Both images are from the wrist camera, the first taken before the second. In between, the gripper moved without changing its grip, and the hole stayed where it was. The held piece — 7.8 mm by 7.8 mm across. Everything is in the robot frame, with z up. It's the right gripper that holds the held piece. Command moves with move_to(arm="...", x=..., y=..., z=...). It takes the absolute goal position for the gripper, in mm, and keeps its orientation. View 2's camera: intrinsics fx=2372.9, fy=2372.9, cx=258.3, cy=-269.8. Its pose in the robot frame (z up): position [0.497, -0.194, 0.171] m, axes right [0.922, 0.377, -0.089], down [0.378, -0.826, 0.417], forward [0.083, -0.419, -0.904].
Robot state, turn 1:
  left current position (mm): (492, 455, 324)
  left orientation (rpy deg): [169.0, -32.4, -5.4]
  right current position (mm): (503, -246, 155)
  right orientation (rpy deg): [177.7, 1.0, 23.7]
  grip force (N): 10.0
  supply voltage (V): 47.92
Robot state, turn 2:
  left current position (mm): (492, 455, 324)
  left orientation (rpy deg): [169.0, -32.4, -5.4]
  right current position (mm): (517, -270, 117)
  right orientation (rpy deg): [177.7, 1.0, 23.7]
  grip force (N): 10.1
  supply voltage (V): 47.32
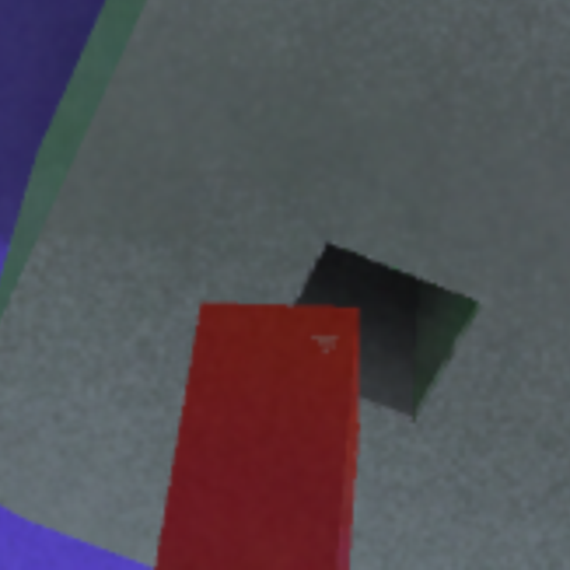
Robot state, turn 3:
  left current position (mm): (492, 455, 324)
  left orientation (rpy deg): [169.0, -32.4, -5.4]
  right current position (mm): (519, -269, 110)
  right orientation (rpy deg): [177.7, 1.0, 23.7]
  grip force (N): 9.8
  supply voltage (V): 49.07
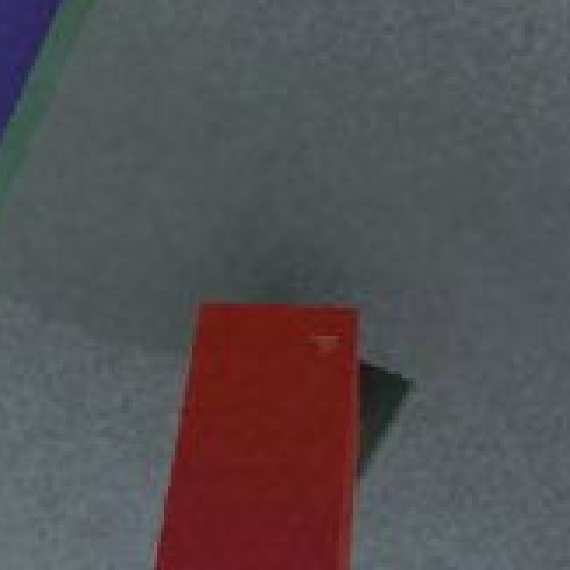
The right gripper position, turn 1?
(503, -246, 155)

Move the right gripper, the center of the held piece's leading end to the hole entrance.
move_to(arm="right", x=522, y=-274, z=106)
